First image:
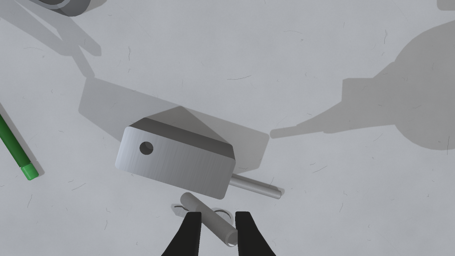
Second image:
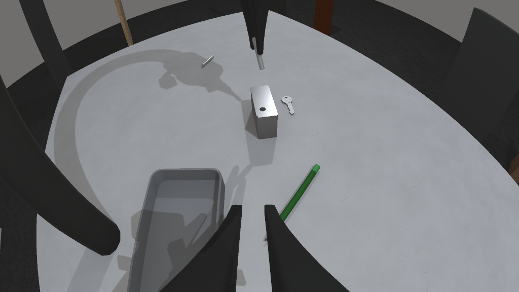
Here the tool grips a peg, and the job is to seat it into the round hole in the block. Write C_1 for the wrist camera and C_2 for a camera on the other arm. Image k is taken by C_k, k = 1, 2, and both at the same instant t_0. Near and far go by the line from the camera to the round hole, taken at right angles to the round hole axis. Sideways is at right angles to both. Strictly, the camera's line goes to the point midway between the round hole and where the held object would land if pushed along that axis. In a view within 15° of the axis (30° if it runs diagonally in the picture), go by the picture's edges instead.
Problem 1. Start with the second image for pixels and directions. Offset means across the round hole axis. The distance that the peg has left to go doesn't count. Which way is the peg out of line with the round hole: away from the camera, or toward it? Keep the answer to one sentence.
It is out of line away from the camera.
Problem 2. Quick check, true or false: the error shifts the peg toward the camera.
False
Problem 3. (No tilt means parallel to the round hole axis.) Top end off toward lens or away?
away
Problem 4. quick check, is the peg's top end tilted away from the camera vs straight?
yes
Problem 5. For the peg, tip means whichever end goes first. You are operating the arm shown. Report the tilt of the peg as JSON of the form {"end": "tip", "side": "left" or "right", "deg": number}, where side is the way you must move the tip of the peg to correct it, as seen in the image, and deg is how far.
{"end": "tip", "side": "left", "deg": 12.0}
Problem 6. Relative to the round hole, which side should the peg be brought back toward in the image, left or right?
Left
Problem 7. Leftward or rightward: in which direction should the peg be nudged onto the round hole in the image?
Leftward
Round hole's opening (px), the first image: (146, 148)
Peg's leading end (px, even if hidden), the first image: (186, 198)
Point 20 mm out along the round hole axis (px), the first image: (138, 156)
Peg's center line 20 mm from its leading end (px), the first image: (204, 213)
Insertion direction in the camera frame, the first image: [-0.03, -0.16, 0.99]
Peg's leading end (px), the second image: (262, 69)
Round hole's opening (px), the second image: (262, 109)
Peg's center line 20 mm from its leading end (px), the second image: (258, 54)
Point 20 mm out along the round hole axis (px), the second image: (262, 97)
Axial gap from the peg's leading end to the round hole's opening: 42.6 mm
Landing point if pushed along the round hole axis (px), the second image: (263, 94)
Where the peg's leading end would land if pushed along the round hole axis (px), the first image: (193, 172)
